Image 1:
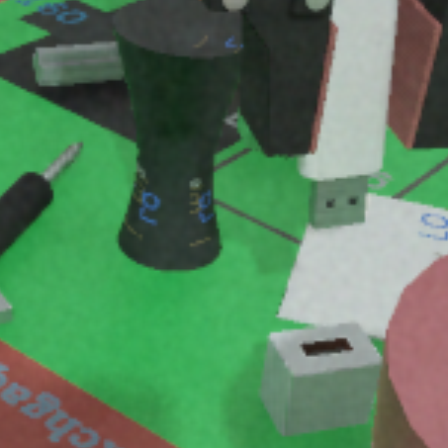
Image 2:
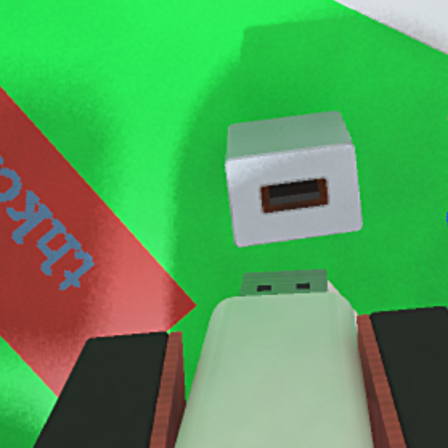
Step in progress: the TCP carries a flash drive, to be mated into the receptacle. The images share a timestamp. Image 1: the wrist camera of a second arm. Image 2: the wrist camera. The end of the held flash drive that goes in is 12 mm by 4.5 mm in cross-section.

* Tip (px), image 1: x=336, y=222
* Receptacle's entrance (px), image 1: x=326, y=347
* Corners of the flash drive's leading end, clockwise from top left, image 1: x=307, y=222, x=357, y=215, x=364, y=223, x=314, y=230
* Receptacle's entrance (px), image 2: x=294, y=195
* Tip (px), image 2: x=285, y=286
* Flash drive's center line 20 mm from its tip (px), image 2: x=280, y=361
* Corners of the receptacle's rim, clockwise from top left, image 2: x=259, y=186, x=326, y=177, x=329, y=204, x=262, y=213
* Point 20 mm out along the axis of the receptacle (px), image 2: x=302, y=248
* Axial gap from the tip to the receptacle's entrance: 33.7 mm
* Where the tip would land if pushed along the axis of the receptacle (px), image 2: x=276, y=187
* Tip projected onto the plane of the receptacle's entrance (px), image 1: x=311, y=344
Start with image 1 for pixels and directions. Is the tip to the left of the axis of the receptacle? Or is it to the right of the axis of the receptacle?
Left
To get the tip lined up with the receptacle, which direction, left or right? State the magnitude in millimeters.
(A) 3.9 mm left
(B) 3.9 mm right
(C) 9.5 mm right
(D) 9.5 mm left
B
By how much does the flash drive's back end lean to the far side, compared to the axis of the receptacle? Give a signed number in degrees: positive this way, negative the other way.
5
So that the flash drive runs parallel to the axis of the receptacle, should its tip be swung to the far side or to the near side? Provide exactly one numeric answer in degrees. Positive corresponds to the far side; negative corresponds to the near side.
5
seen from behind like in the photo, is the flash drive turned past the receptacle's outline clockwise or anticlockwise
clockwise
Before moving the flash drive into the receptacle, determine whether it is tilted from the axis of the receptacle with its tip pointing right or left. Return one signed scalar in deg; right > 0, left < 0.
7
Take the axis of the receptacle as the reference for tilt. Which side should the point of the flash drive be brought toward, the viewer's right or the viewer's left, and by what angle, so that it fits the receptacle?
The viewer's left, 7°
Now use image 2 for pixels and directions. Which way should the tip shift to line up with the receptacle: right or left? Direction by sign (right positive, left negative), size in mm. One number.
3.3
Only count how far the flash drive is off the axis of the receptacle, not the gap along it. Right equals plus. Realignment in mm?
3.3 mm
